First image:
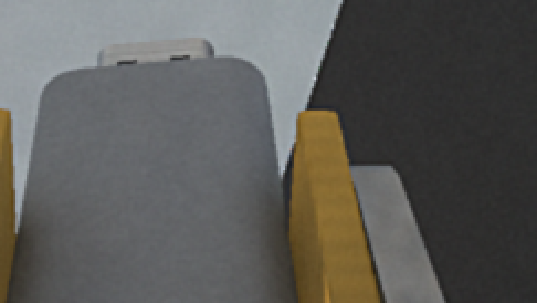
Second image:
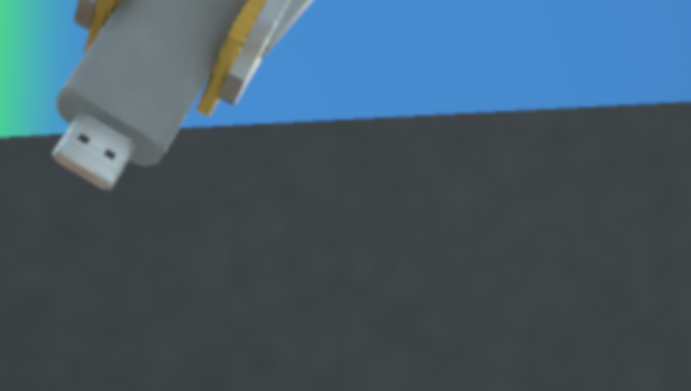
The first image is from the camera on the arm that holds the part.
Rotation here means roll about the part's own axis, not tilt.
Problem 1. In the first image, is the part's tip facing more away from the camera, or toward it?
away
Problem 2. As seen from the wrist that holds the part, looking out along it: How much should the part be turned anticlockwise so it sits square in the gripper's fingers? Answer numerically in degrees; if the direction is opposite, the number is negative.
-6
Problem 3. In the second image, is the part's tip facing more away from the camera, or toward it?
toward
